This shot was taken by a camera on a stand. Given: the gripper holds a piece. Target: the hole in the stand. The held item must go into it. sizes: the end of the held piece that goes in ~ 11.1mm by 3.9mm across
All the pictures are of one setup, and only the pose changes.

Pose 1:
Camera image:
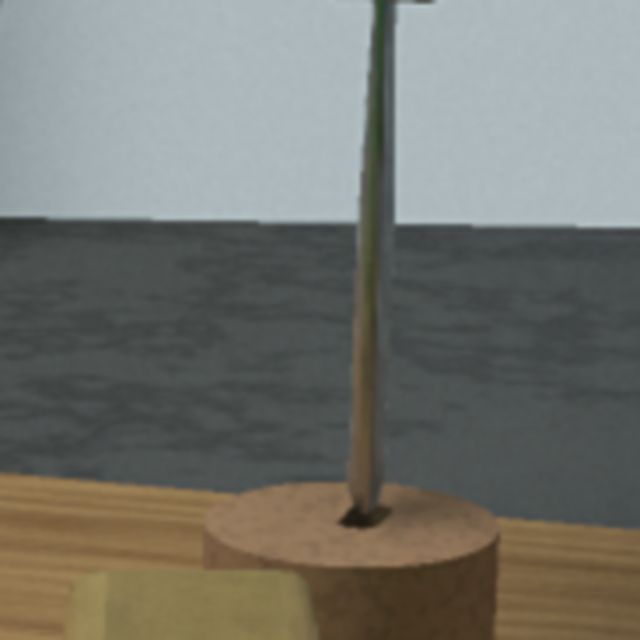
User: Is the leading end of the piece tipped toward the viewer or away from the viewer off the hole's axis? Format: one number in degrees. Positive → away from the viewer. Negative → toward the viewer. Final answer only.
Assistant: 0

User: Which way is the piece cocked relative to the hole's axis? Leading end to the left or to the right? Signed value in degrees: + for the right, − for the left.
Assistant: 0

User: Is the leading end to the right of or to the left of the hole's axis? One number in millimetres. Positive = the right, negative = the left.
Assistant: 0.0
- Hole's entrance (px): x=365, y=516
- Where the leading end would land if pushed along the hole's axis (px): x=365, y=516

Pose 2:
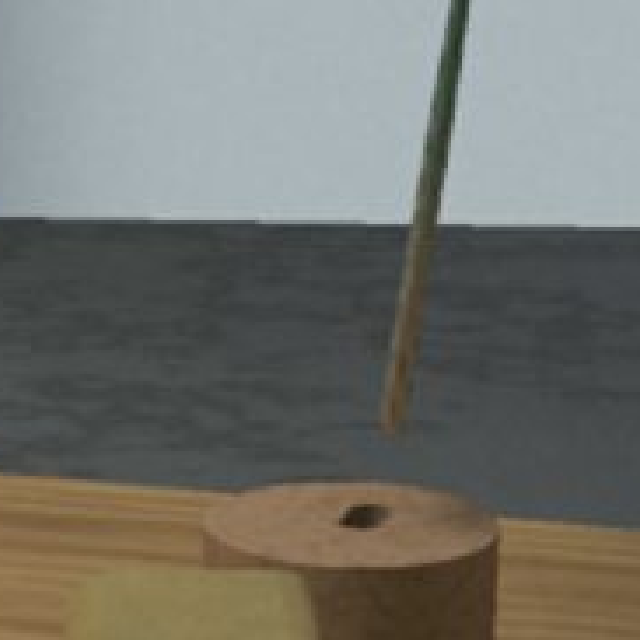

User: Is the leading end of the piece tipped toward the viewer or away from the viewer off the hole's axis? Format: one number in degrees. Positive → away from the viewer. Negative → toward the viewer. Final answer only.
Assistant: -1

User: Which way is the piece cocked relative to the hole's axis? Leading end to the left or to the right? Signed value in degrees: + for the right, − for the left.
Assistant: -7

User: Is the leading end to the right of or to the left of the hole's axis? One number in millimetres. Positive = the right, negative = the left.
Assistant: 3.4
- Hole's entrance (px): x=365, y=516
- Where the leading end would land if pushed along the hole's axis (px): x=387, y=522

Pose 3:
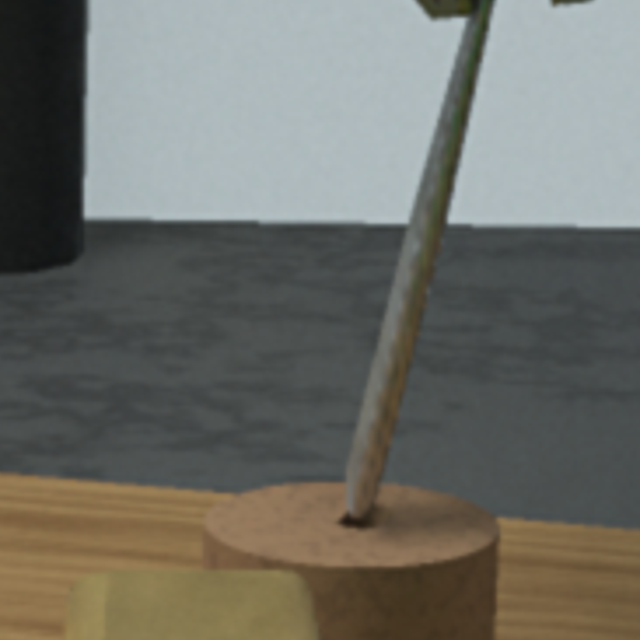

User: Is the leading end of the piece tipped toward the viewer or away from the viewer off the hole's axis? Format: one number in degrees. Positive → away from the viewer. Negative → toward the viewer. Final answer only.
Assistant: 4

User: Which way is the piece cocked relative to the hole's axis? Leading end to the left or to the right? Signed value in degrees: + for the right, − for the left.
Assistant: -11

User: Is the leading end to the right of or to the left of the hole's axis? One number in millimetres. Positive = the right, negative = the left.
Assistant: -1.6
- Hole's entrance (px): x=365, y=516
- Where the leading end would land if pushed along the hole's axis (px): x=354, y=525

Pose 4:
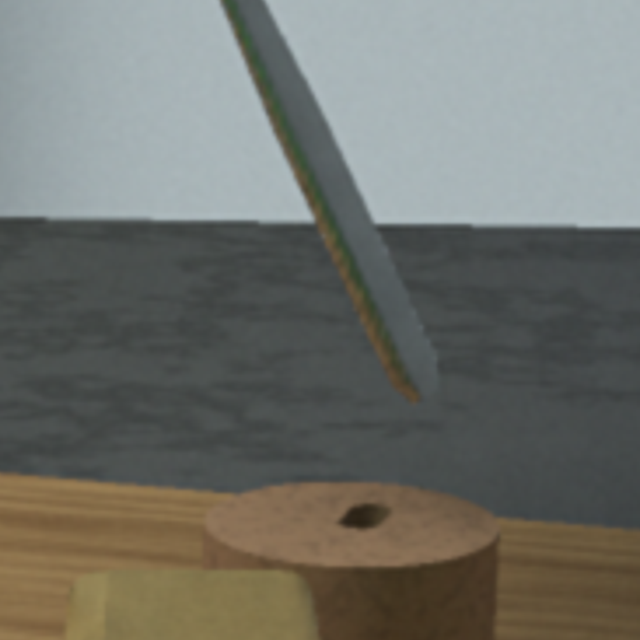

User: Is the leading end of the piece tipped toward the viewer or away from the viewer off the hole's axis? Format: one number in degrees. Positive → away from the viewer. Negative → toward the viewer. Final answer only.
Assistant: -6

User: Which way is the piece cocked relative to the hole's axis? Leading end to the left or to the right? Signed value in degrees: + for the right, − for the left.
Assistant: 27

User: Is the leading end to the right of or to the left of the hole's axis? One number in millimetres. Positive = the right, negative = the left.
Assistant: 8.5
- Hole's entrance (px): x=365, y=516
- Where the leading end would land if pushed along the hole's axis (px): x=420, y=521

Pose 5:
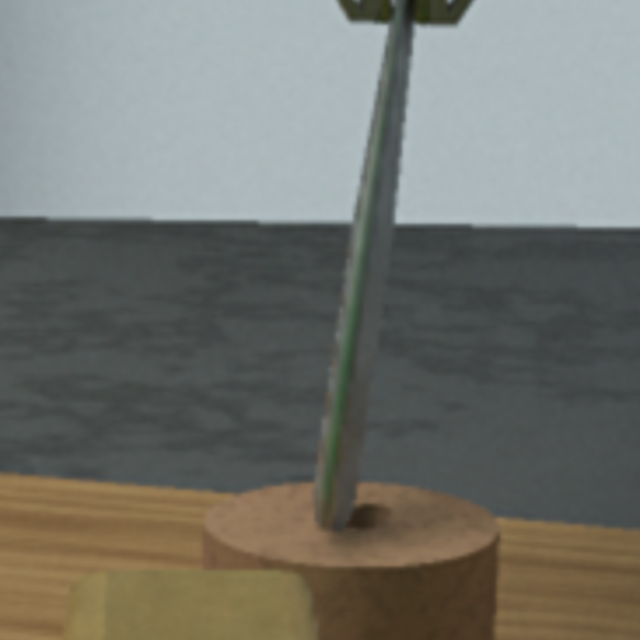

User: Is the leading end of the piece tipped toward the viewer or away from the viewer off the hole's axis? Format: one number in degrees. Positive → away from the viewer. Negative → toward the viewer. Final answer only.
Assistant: -21

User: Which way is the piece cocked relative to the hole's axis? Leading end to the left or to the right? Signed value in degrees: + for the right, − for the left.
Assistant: -6

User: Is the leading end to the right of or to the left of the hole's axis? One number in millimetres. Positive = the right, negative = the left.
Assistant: -5.2
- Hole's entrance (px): x=365, y=516
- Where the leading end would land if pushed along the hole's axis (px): x=329, y=543

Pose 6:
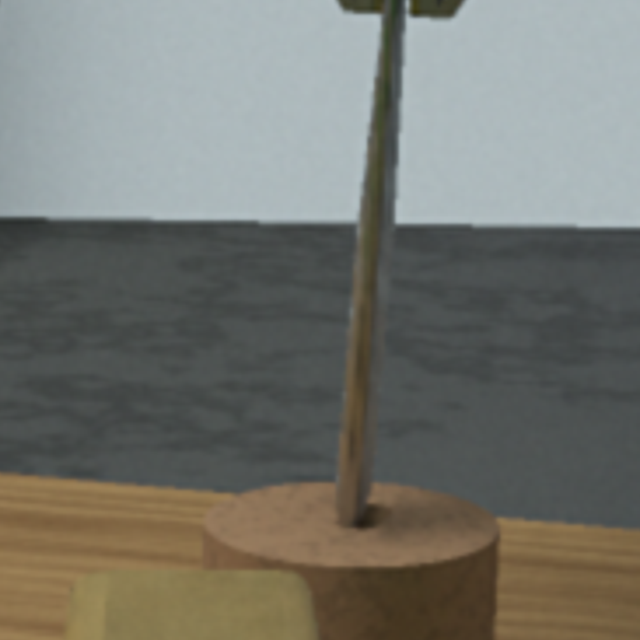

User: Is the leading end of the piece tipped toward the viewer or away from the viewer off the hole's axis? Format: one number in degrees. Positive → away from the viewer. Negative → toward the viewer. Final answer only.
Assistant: 5

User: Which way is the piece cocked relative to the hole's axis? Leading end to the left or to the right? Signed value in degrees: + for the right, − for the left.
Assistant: -3

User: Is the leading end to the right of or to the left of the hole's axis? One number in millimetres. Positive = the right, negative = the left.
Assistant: -2.1
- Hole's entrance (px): x=365, y=516
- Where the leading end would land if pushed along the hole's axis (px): x=351, y=523
